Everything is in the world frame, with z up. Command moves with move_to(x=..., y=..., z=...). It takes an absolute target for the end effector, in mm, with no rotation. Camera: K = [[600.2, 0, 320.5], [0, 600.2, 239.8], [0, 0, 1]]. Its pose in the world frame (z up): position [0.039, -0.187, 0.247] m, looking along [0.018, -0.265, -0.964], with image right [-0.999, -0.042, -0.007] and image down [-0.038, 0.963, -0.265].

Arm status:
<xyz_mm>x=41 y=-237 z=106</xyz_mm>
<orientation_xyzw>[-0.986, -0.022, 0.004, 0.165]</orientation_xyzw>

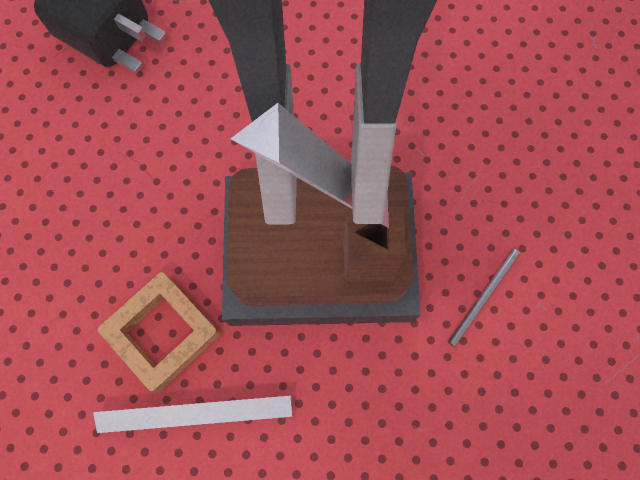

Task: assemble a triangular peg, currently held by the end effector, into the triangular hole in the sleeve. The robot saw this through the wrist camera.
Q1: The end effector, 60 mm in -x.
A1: move_to(x=-19, y=-237, z=106)
